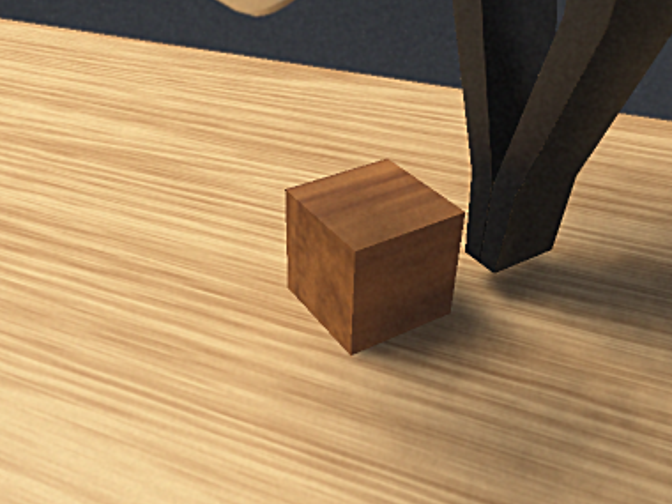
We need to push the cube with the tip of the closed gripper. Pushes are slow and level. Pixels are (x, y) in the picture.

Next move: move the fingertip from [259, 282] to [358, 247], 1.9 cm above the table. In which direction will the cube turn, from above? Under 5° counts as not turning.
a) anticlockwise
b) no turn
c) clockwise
b
